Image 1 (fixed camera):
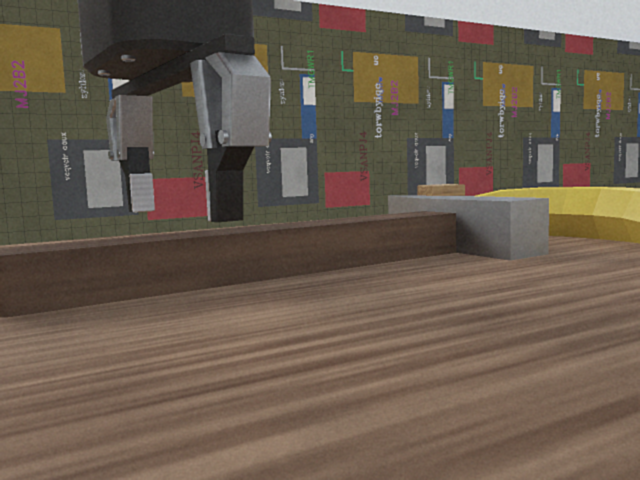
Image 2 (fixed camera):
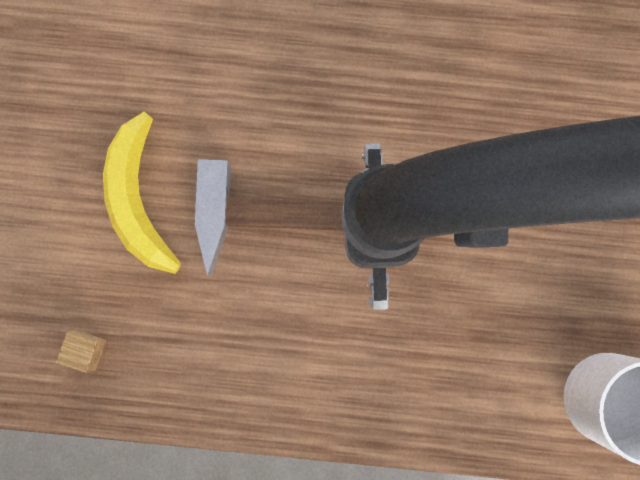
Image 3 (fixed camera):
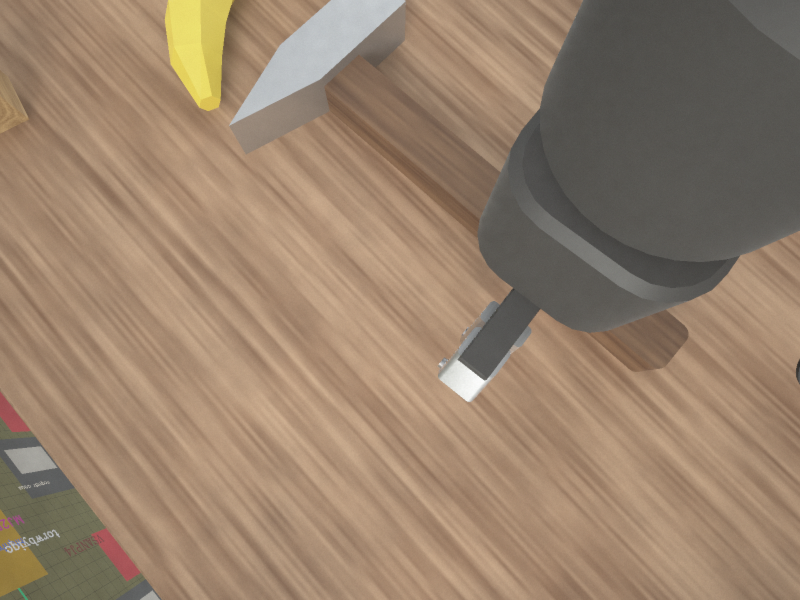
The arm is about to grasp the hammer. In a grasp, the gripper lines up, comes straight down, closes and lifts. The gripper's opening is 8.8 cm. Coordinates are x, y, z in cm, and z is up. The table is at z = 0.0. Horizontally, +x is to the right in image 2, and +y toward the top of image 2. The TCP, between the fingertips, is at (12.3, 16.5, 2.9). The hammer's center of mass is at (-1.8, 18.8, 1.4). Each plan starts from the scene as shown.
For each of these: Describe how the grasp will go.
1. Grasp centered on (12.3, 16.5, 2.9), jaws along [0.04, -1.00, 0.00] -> The fingers miss it, and close on air.
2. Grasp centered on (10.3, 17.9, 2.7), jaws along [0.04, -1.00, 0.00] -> The fingers miss it, and close on air.
